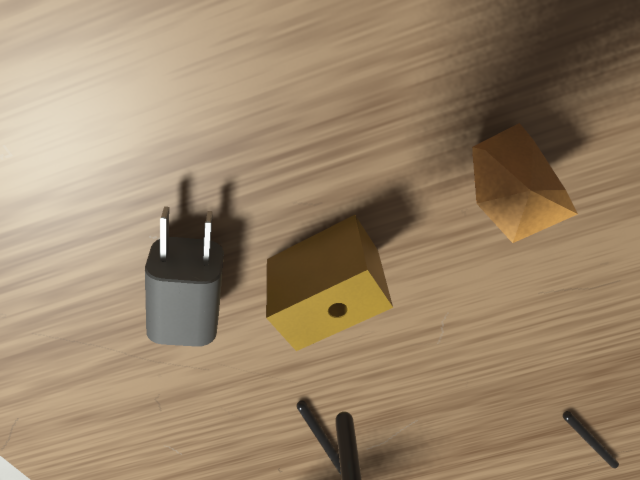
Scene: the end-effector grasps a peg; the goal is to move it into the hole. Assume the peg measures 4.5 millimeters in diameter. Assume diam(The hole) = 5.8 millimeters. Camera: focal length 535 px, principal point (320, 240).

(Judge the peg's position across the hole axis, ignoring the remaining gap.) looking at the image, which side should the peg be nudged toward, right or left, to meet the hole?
right
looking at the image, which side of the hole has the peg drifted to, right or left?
left
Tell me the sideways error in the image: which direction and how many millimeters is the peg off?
Left, 2.3 mm
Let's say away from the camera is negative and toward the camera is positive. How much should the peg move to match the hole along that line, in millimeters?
+1.4 mm
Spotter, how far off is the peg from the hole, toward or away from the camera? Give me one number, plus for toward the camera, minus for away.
-1.4 mm
